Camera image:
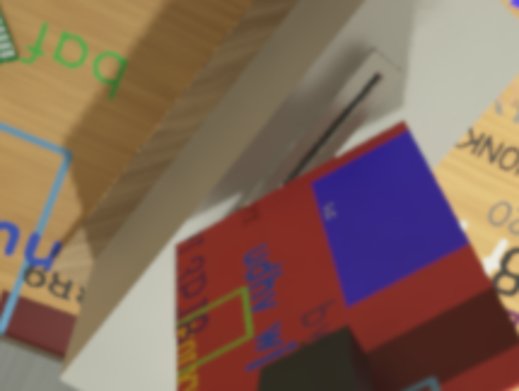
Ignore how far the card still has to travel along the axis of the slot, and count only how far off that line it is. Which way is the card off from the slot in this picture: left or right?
left

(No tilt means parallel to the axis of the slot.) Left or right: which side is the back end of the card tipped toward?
Right

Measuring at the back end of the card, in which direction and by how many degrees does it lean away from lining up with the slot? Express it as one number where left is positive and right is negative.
-3°

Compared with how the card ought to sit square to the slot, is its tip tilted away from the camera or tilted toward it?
Toward it

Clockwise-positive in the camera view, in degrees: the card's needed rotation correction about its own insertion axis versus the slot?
-22°

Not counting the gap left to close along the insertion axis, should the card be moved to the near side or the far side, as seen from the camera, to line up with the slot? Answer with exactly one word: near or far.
near

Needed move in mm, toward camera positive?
1.0 mm
